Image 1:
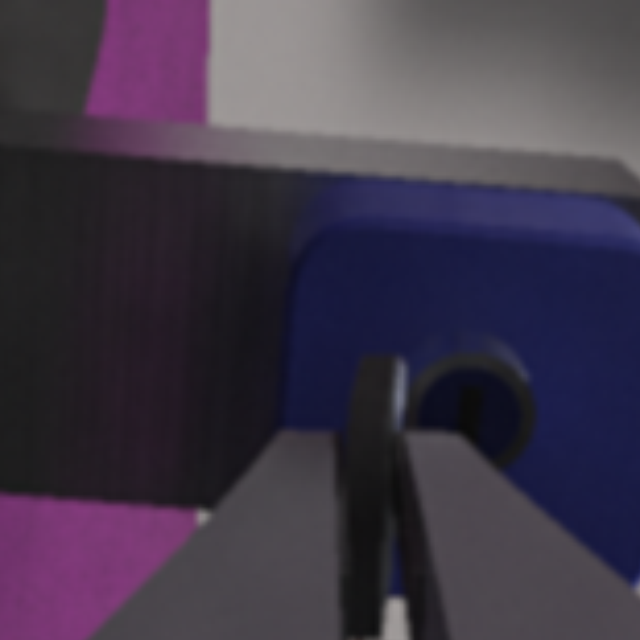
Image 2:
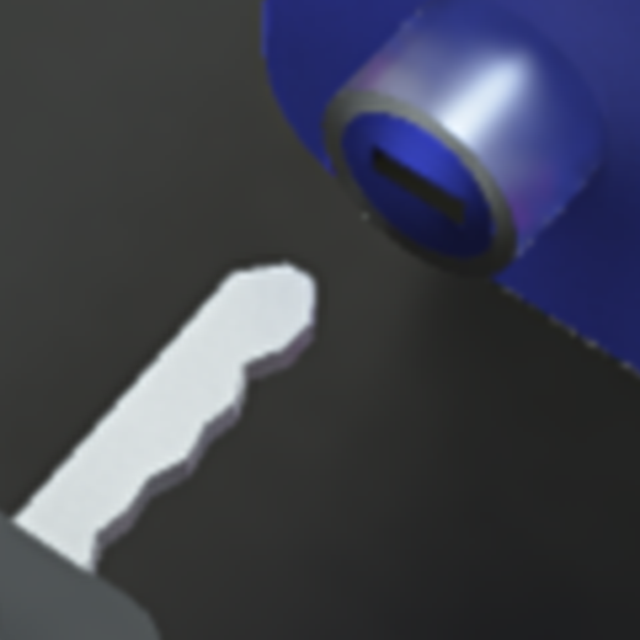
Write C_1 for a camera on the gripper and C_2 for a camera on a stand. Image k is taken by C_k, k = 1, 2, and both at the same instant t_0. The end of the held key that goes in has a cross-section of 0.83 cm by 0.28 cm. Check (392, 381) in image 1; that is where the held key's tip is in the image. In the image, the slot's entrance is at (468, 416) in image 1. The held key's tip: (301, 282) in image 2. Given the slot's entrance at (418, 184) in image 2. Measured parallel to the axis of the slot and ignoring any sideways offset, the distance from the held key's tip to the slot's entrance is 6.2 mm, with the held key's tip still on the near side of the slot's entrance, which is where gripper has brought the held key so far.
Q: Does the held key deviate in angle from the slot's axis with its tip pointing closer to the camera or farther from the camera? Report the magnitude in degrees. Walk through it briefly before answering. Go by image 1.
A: If it were straight, the held key would be seen about 17° from end-on
It's seen about 16° from end-on
Its tail end leans 17 - 16 = 1° closer to the camera, so its tip points farther from the camera
Answer: farther, 1°
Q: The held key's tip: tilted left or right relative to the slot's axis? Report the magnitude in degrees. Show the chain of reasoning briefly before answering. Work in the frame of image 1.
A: Tip at (392, 381)
50 mm back along its center line: (367, 515)
If it were straight, that would be at (413, 519)
The difference has a component of 43.3 px left
At about 9.8 px/mm, that's 43.3 / 9.8 = 4.4 mm
Its tail end leans asin(4.4 / 50) = 5° that way, so its tip points right
Answer: right, 5°
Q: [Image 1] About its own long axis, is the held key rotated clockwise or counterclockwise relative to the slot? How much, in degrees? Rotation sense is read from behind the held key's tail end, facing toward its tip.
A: counterclockwise, 4°
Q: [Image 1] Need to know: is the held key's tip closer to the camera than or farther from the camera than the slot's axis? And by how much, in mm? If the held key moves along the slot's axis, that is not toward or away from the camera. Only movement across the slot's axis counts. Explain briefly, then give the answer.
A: Image 1: tip at (392, 381), slot at (468, 416)
Image 2: tip at (301, 282), slot at (418, 184)
Let g be the gap along the axis, d the offset away from image 1's camera, and s the offset to the right in image 1
s ≈ -8.9 mm
In image 1 it looks -7.1 mm out along the axis: 0.31 g + 0.95 d + 0.06 s = -7.1
In image 2 it looks 11.8 mm out along the axis: 0.86 g - 0.32 d - 0.39 s = 11.8
Solving: g = 6.3 mm, d = -9.0 mm
Answer: closer, 9.0 mm
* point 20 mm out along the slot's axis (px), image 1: (483, 464)
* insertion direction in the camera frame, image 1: [0.03, -0.26, 0.97]
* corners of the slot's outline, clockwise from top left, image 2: (372, 142), (466, 201), (463, 226), (370, 168)
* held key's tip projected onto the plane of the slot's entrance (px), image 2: (349, 231)
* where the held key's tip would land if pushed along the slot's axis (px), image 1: (390, 368)
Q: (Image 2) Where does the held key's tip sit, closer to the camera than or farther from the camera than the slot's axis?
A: farther
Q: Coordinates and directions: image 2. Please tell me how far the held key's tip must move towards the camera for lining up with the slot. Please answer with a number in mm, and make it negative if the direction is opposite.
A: 12.6
